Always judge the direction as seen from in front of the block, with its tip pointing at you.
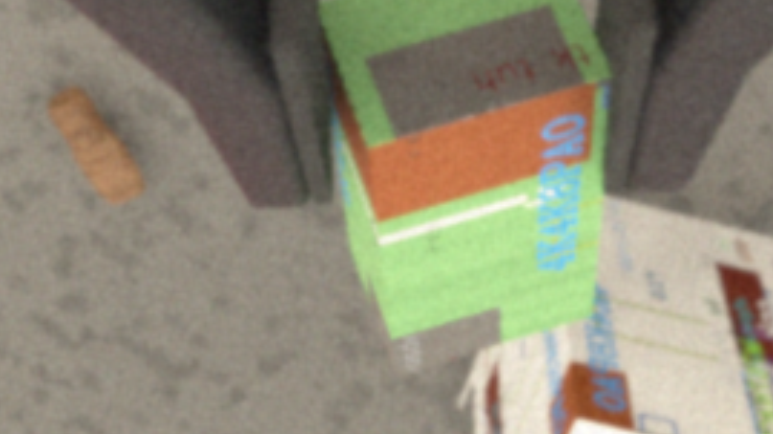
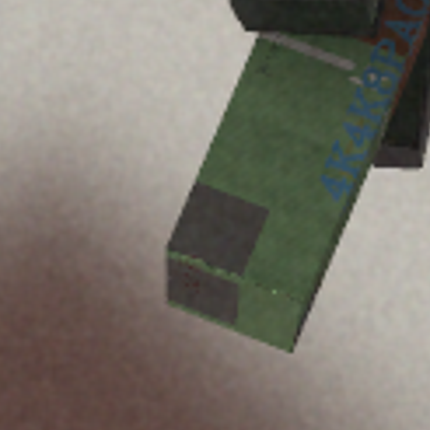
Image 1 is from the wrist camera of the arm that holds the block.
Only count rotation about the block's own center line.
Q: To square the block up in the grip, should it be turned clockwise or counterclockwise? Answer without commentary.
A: Counterclockwise

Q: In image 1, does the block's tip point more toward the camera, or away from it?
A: Away

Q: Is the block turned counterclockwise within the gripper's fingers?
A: No
